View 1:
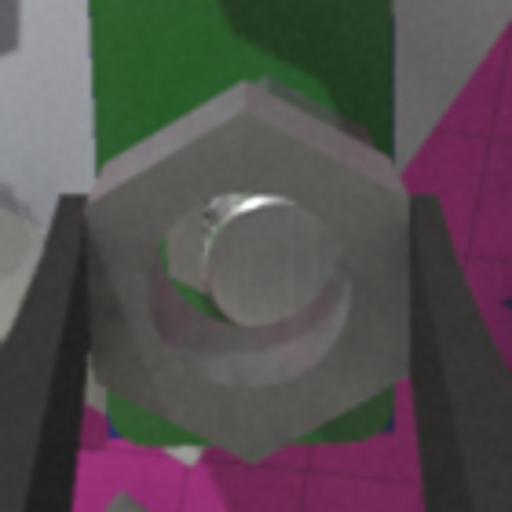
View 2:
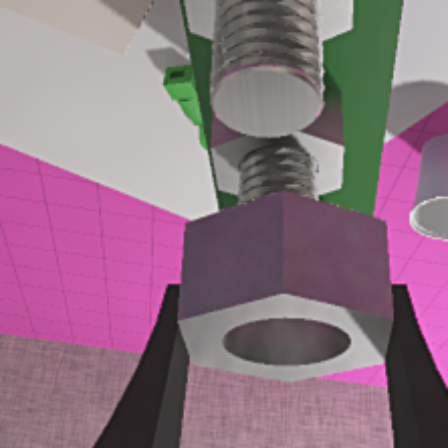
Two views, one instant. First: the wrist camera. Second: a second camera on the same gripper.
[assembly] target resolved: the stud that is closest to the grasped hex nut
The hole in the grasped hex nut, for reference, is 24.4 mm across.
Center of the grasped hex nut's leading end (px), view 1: [248, 240]
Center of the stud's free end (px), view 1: [275, 268]
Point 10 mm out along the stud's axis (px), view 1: [276, 290]
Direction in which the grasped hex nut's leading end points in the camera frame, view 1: [0.00, -0.17, 0.98]
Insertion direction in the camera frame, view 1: [0.00, -0.17, 0.98]
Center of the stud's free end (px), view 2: [266, 105]
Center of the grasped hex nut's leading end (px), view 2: [286, 248]
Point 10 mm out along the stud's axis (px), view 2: [266, 145]
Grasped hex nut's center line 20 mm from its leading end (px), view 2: [286, 341]
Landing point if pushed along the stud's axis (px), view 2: [286, 142]
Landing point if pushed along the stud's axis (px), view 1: [248, 190]
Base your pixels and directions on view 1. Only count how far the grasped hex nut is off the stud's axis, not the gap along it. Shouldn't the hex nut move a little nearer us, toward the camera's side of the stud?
No
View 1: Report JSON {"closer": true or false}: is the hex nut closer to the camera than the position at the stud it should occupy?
{"closer": true}
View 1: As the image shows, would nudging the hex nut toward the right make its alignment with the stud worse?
No
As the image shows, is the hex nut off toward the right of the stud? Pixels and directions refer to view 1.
No
